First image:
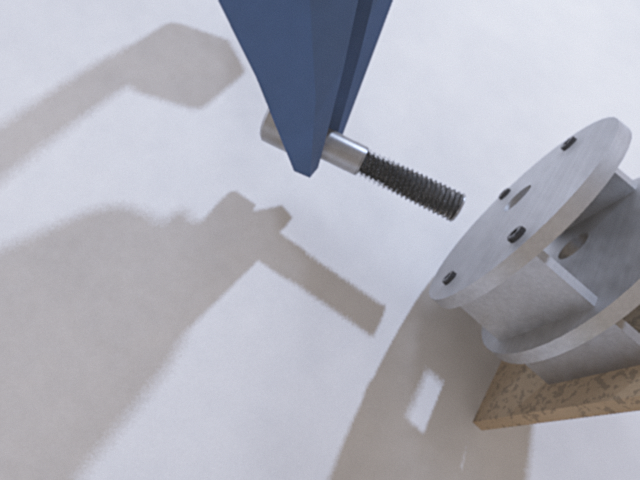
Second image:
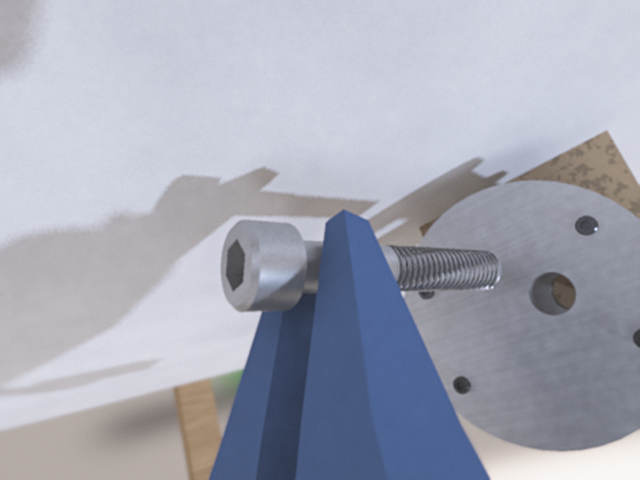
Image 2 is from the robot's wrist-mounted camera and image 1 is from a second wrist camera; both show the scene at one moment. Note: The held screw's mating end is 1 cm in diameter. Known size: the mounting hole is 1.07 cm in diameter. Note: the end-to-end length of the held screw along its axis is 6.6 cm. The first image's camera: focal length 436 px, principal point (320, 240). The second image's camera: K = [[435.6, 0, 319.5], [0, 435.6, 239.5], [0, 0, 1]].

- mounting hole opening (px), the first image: (517, 198)
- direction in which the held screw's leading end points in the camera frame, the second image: [0.84, 0.05, 0.54]
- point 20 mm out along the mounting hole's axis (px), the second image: (528, 296)
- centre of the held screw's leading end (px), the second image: (484, 270)
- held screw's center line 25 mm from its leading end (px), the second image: (412, 268)
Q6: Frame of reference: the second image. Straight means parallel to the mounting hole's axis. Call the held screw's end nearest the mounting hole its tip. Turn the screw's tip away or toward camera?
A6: away
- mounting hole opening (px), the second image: (551, 293)
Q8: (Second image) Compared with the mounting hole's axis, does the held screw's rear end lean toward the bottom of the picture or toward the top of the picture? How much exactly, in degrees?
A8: 1.3° up
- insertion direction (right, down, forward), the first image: [0.74, 0.67, -0.07]
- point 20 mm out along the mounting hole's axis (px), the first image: (466, 155)
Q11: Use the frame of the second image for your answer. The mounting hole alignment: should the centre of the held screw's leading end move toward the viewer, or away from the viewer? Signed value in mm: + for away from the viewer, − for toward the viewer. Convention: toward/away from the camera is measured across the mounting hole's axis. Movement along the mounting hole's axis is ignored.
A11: -12.0
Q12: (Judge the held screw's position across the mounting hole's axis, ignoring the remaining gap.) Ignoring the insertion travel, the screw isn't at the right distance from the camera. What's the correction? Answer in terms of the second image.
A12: Bring it closer to the camera.
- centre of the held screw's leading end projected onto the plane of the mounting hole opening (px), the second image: (499, 270)
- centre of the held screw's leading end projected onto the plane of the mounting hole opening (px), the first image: (484, 231)
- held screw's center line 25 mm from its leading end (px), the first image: (386, 173)
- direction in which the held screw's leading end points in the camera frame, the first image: [0.90, 0.44, -0.01]
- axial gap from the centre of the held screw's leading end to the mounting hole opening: 10.8 mm
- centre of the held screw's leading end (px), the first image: (458, 208)
